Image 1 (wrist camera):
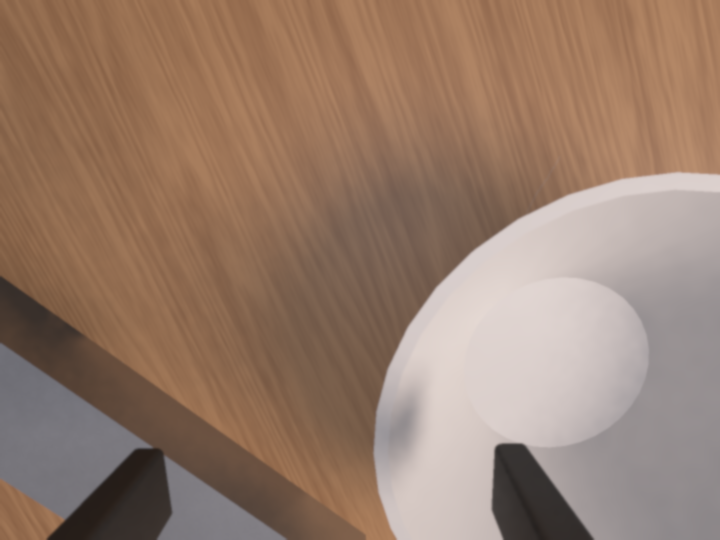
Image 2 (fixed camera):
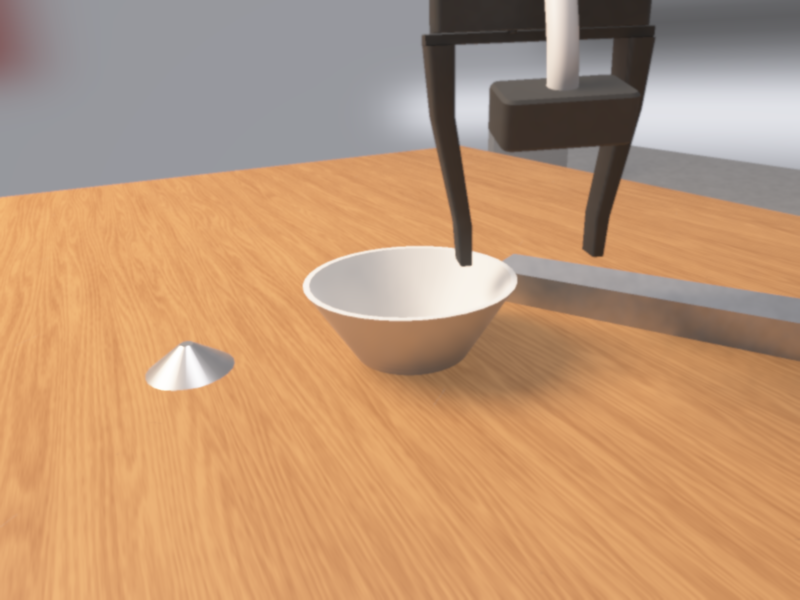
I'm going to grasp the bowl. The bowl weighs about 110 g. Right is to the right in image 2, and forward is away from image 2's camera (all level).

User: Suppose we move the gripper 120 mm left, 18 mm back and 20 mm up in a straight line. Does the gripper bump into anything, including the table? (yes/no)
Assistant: no
